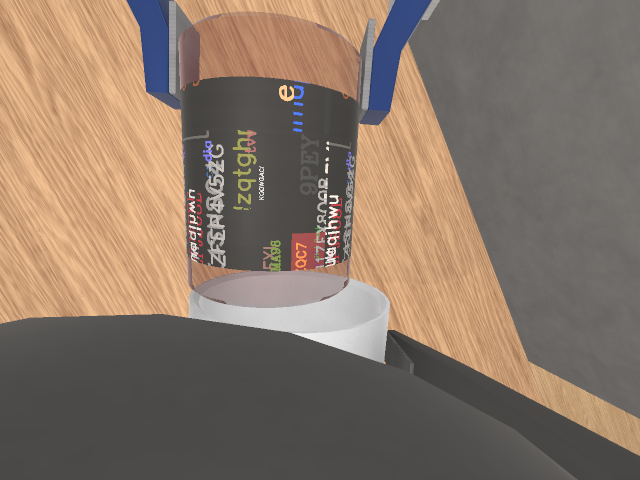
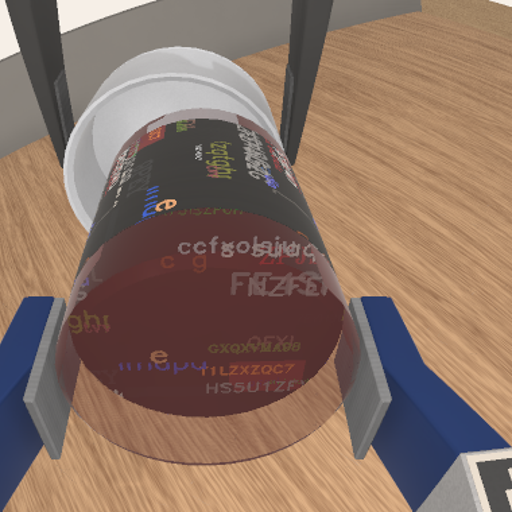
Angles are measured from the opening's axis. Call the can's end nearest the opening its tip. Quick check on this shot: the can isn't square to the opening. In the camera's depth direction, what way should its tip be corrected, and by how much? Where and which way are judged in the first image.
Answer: Toward the camera, 2°
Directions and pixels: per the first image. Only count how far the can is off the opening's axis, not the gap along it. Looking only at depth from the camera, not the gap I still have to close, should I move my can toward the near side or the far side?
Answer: Toward the near side.
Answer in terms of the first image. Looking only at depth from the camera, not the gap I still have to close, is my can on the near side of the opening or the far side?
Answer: It's on the far side.
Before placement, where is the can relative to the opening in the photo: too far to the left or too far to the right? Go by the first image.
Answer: It's too far to the left.
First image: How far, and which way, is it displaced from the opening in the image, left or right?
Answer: 8.9 mm left
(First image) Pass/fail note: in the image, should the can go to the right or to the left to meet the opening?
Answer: To the right
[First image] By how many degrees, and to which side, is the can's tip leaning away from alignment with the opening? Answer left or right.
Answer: 2 degrees, right
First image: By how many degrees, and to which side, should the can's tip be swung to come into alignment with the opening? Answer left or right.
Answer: 2 degrees, left
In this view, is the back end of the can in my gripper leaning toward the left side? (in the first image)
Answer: Yes
